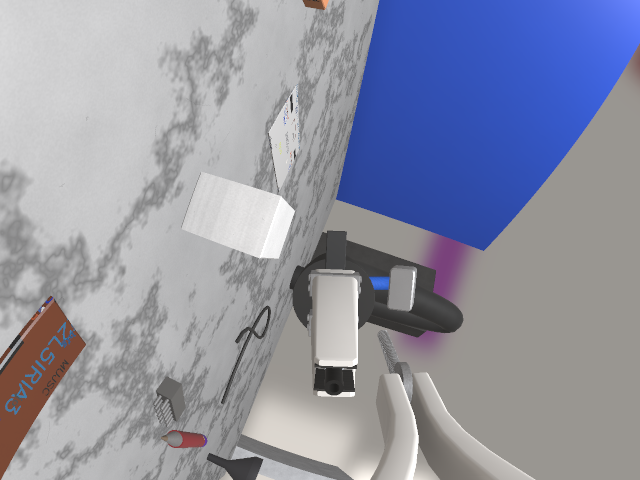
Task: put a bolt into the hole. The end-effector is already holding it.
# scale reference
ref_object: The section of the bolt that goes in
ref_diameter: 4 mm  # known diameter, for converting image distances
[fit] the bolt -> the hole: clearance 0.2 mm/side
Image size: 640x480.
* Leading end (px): [382, 334]
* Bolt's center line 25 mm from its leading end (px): [397, 373]
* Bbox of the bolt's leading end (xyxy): [377, 329, 388, 339]
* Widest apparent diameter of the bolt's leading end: 11 px
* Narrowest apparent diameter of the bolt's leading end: 9 px
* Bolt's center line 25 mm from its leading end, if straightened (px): [395, 369]
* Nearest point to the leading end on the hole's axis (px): [333, 398]
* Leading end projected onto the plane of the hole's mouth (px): [379, 326]

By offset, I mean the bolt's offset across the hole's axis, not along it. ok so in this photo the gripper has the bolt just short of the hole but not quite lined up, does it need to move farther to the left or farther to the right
farther to the left

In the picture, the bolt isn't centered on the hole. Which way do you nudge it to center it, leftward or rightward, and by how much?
Leftward, 20.8 mm

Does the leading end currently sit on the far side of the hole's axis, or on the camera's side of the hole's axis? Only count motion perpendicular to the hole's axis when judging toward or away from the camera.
Camera's side

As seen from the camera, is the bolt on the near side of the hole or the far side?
near

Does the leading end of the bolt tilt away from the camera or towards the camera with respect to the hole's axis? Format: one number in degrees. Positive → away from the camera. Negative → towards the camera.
-3.2
